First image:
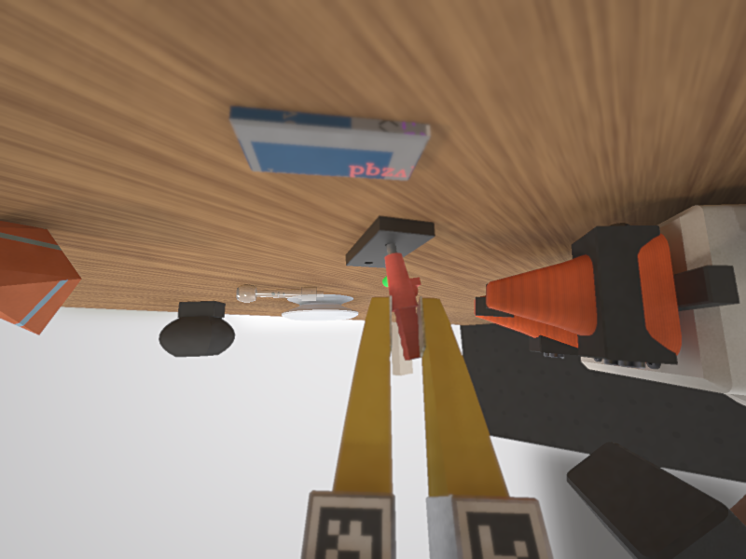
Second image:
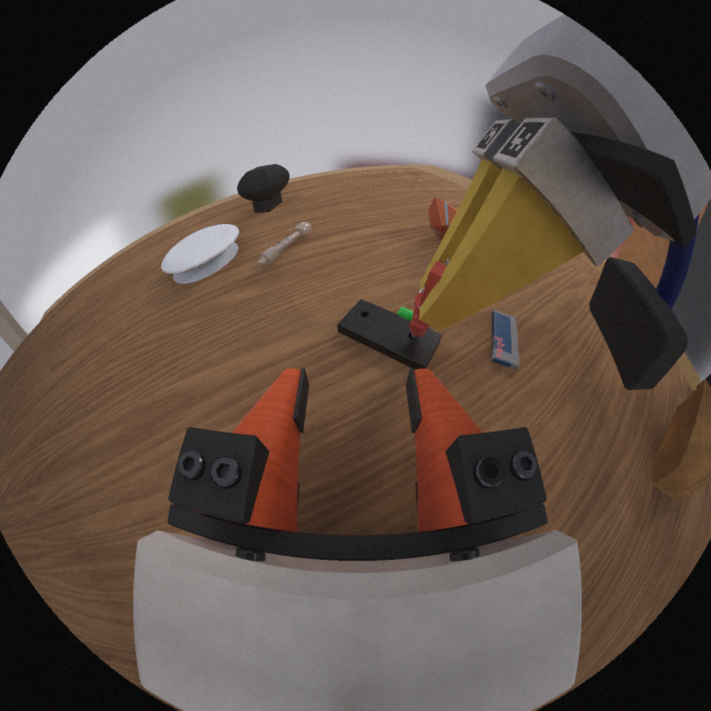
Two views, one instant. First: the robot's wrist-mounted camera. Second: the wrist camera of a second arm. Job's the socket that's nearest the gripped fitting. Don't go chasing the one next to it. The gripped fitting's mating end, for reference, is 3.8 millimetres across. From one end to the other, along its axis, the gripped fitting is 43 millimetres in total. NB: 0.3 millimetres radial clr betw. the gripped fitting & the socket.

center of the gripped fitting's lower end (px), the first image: (390, 244)
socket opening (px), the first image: (390, 245)
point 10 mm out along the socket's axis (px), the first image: (391, 269)
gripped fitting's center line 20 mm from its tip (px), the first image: (401, 294)
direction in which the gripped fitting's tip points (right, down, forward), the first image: [-0.19, -0.95, 0.24]
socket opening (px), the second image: (412, 335)
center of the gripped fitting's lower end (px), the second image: (415, 335)
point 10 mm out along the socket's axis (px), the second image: (416, 321)
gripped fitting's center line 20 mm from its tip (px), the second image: (424, 310)
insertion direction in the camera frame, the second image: [0.01, 0.58, 0.81]
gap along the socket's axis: 0 mm
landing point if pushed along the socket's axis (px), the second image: (415, 336)
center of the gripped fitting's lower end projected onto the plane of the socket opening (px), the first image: (390, 243)

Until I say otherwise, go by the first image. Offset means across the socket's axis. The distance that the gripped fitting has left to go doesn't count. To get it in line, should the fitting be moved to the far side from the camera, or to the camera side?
To the far side from the camera, 1 mm.

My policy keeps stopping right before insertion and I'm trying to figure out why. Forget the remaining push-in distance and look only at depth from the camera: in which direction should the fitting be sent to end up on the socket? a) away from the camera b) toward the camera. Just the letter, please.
a

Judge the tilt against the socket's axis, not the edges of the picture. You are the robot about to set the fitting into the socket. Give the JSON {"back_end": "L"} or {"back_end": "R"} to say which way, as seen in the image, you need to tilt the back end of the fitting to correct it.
{"back_end": "L"}

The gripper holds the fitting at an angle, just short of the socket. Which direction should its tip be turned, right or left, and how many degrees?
Right, 9 degrees

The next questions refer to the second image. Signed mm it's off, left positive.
-1 mm

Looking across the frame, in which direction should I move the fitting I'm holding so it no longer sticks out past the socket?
To the left.
